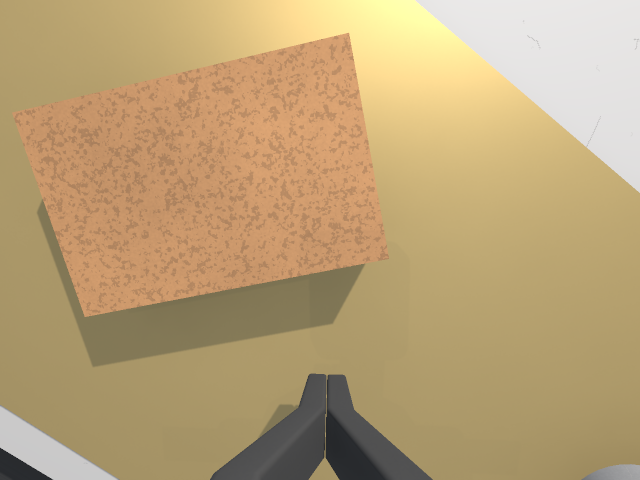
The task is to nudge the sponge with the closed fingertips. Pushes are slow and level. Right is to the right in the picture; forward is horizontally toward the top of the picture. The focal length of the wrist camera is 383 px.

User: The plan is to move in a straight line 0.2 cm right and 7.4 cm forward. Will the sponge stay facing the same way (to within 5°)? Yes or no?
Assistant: No
